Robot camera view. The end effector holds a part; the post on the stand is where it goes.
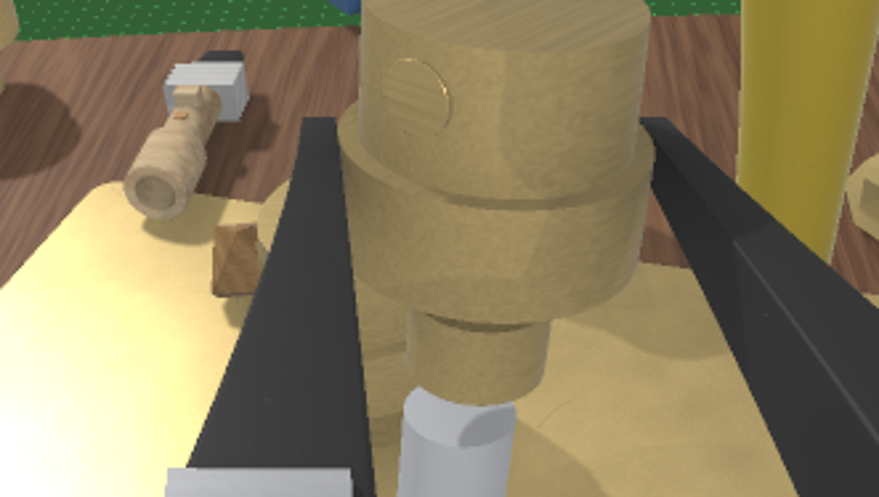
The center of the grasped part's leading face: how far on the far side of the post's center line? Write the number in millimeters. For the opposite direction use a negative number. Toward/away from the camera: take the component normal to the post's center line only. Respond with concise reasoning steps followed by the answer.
Leading end at (475, 363), post at (460, 410)
Gap along the axis ≈ 12.2 mm
Pushed straight on, it lands at (469, 415)
Its miss has a component of 3.2 px nearer to the camera
Scale that way ≈ 3.21 px/mm
Offset = 3.2 / 3.21 = 1.0 mm
So: -1.0
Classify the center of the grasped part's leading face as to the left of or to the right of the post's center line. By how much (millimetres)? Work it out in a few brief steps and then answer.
Leading end at (475, 363), post at (460, 410)
Gap along the axis ≈ 12.2 mm
Pushed straight on, it lands at (469, 415)
Its miss has a component of 9.5 px to the right
Scale that way ≈ 5.2 px/mm
Offset = 9.5 / 5.2 = 1.8 mm
So: right, 1.8 mm
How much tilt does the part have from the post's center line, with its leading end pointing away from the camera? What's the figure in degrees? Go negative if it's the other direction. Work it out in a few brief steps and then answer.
If it were straight, the part would be seen about 54° from end-on
It's seen about 54° from end-on
Its back end leans 54 - 54 = 0°
So: 0
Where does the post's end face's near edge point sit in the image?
(456, 446)
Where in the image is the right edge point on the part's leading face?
(544, 370)
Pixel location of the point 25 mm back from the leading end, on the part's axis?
(486, 248)
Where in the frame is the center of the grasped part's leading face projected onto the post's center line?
(465, 359)
